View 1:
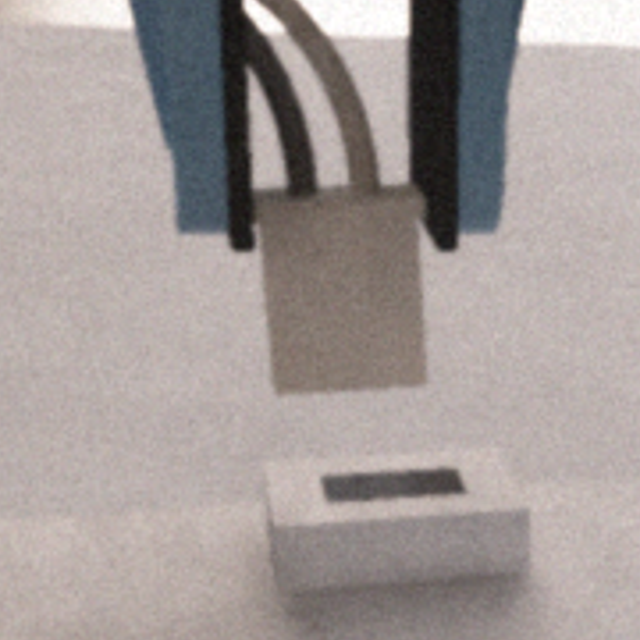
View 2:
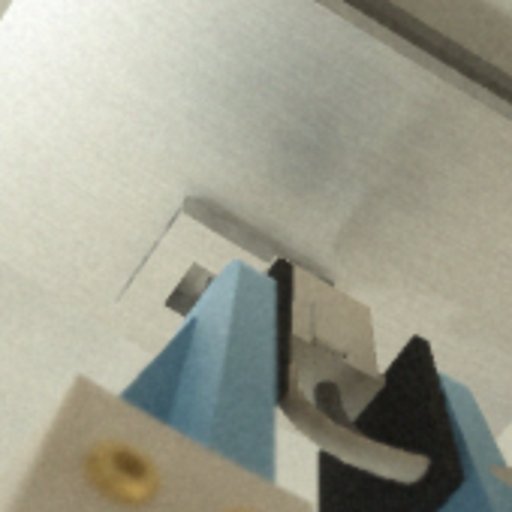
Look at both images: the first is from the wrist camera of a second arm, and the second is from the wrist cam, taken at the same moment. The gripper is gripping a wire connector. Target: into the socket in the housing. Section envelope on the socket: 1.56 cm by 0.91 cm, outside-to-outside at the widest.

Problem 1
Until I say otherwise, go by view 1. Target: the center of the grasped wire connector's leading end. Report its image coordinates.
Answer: [349, 380]
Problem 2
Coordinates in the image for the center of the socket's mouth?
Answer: [393, 484]
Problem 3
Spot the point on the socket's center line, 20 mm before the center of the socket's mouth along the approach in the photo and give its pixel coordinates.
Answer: [387, 317]
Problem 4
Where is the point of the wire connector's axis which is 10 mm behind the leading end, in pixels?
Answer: [342, 286]
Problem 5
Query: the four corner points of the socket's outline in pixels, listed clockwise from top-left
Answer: [319, 475], [455, 467], [468, 493], [326, 503]
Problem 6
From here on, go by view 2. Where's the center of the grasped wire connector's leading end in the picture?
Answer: [305, 303]
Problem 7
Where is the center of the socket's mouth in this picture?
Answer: [221, 309]
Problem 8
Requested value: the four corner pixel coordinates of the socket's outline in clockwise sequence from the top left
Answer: [194, 261], [280, 312], [248, 354], [162, 304]
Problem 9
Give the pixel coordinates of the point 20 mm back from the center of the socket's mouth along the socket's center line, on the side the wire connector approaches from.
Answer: [208, 369]
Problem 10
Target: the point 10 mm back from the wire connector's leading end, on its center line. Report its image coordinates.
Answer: [305, 339]
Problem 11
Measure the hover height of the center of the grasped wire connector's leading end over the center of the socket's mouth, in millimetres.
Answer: 17
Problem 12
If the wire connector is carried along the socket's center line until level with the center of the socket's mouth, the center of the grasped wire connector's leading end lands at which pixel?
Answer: [306, 255]
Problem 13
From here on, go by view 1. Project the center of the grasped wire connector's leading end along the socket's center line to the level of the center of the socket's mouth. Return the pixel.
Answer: [355, 535]
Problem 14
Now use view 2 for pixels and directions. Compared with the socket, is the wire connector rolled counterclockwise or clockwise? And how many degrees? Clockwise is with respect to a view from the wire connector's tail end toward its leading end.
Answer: 1° clockwise
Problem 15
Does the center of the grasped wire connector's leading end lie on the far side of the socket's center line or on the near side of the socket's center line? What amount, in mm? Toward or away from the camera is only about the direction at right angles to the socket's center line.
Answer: 11 mm to the near side
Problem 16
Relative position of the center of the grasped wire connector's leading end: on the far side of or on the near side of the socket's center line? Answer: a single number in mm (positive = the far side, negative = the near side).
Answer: -11
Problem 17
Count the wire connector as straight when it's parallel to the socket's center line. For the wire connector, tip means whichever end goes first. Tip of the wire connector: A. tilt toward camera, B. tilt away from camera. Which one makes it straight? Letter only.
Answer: B
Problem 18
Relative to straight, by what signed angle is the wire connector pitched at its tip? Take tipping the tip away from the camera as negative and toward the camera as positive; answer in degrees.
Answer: +3°
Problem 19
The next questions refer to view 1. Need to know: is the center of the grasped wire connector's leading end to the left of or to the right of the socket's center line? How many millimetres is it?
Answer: 4 mm left
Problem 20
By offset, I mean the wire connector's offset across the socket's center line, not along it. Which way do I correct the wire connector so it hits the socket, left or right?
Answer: right
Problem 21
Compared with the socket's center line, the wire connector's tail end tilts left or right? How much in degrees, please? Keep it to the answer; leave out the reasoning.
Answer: 2° left
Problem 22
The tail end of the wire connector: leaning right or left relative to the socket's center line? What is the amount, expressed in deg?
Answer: 2° left
